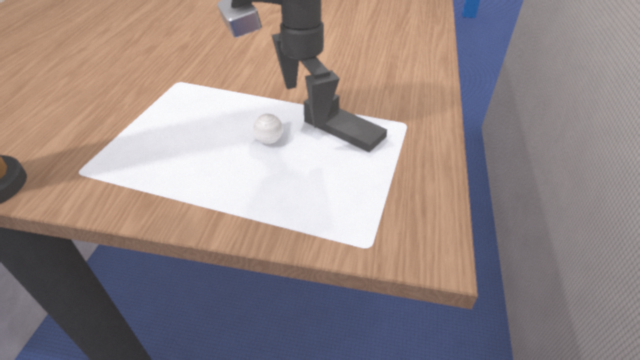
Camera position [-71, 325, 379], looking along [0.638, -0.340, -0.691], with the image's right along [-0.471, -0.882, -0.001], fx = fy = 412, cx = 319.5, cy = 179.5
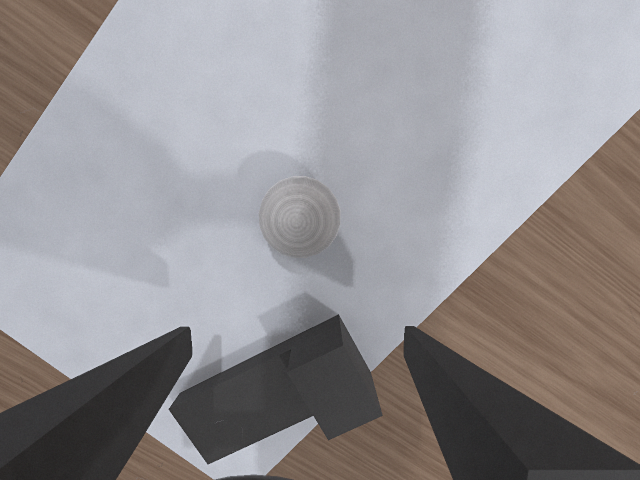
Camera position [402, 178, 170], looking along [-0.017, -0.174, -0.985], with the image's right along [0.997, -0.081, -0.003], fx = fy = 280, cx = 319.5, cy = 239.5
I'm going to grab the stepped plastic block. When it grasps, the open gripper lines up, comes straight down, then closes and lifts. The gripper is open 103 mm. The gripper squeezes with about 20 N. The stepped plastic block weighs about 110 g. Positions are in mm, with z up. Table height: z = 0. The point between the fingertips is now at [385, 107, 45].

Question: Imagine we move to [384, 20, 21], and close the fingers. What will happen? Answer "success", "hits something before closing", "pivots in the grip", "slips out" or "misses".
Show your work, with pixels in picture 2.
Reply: Open fingertips: [229, 450] and [395, 449]
Their height above the table: 21 mm
Way in: clear.
Between the pads: nothing. They close 7 mm short of it.
Answer: misses
